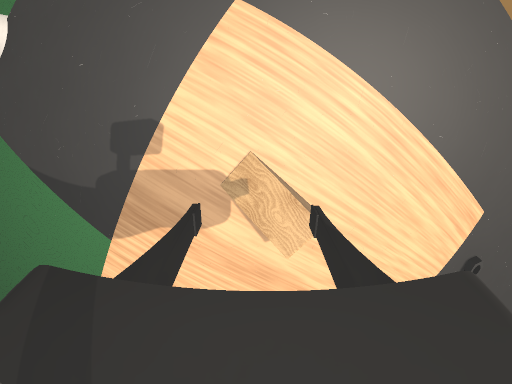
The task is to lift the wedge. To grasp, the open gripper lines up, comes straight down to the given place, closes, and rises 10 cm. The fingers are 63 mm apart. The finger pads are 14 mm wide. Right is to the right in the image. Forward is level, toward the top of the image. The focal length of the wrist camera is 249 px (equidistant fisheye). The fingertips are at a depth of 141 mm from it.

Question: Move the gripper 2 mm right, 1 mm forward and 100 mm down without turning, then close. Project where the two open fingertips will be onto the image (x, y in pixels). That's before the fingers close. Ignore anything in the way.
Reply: (225, 168) and (291, 169)

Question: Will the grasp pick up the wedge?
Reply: No.
